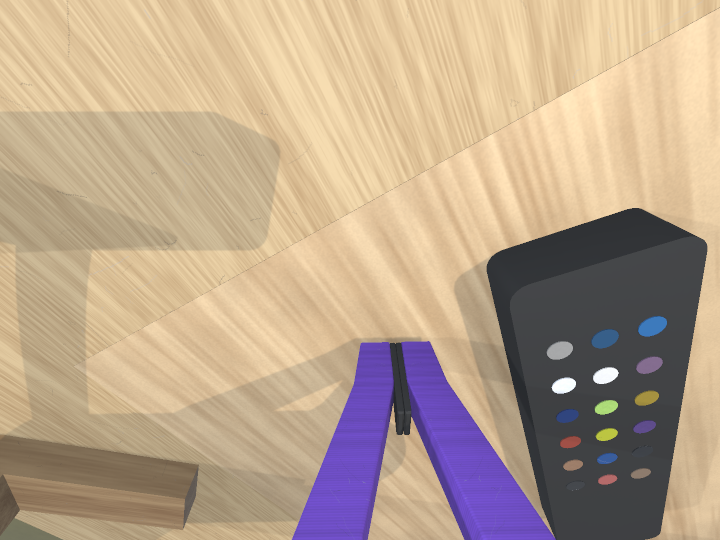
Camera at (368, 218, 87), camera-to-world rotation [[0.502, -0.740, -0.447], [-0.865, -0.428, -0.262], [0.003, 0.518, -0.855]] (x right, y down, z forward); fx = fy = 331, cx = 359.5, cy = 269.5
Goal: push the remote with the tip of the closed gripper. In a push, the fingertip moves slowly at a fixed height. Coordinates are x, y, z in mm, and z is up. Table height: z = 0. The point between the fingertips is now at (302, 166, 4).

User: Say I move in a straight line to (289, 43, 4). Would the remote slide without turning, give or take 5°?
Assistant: No

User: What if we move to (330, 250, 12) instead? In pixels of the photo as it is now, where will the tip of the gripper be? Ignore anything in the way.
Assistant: (145, 156)

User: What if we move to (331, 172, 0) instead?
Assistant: (426, 277)
